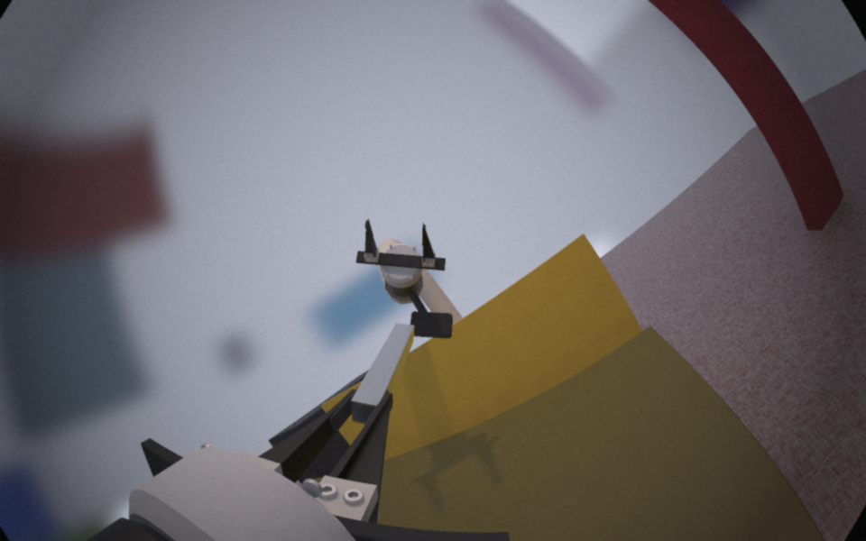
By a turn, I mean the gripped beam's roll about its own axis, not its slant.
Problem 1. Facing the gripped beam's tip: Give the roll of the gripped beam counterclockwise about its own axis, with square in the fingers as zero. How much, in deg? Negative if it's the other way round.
5
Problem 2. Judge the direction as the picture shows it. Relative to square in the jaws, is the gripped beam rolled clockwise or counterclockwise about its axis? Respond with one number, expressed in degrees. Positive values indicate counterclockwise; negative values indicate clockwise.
-5
